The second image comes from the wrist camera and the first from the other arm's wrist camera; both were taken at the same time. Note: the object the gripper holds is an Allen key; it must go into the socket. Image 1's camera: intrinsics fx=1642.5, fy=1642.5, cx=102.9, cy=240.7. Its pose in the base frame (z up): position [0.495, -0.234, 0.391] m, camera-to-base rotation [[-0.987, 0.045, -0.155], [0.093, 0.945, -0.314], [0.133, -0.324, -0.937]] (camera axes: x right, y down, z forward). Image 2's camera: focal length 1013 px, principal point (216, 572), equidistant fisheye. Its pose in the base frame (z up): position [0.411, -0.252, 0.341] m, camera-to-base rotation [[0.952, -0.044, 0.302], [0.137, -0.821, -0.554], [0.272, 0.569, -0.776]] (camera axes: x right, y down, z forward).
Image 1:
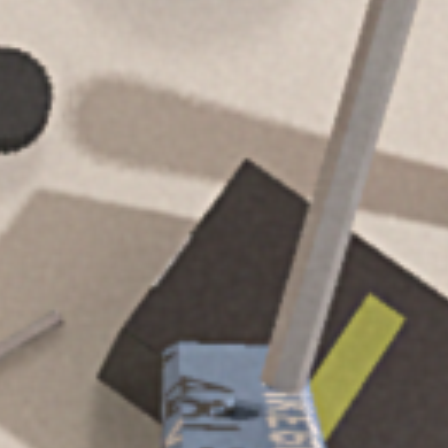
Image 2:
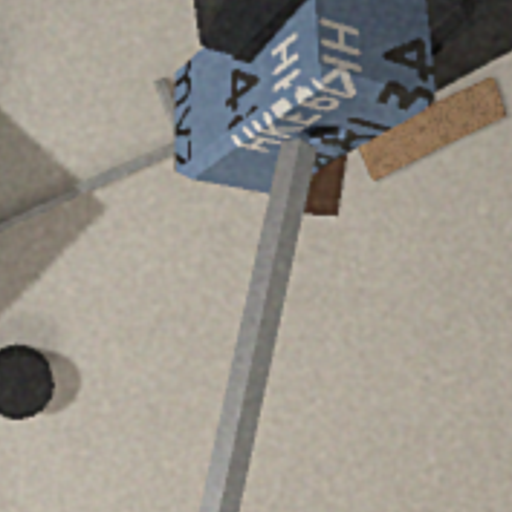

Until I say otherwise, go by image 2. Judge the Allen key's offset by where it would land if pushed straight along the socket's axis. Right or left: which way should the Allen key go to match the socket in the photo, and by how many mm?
Right, 2.8 mm
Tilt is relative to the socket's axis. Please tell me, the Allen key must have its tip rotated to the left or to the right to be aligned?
To the left.
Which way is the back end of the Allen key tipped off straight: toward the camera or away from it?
The back end is tipped toward the camera.
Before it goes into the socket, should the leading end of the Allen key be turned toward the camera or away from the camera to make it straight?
toward
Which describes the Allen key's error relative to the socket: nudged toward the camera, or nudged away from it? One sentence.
It's nudged toward the camera.
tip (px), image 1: (281, 387)
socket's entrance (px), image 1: (236, 409)
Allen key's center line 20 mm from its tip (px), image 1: (337, 193)
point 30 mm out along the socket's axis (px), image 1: (252, 112)
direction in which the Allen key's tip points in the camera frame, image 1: [-0.25, 0.95, 0.20]
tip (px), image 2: (299, 146)
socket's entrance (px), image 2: (324, 134)
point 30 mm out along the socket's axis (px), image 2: (334, 390)
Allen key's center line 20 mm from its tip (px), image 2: (262, 312)
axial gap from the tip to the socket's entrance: 2.9 mm
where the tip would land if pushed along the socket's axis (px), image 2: (298, 123)
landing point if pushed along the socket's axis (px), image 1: (279, 415)
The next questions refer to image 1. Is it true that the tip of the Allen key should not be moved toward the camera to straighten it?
Yes
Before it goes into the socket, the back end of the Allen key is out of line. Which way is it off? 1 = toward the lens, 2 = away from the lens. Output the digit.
2
